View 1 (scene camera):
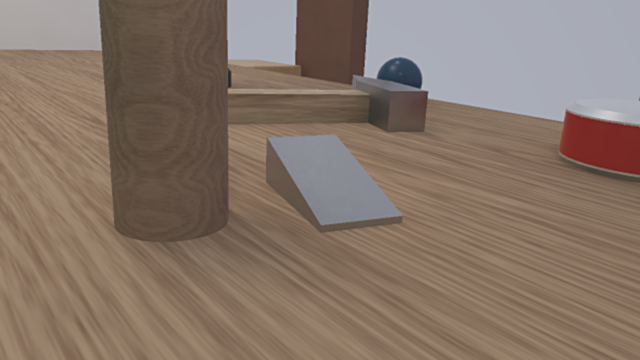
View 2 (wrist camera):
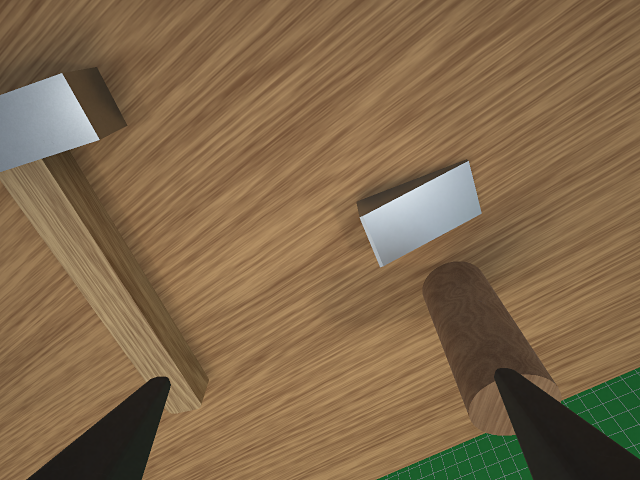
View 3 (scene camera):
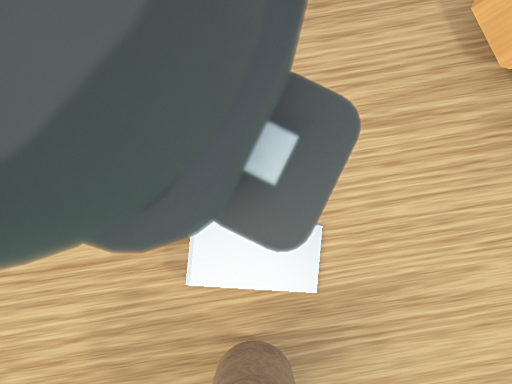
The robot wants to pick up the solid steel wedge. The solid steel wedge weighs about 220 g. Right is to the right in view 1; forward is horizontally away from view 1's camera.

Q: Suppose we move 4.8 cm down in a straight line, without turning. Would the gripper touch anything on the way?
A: No
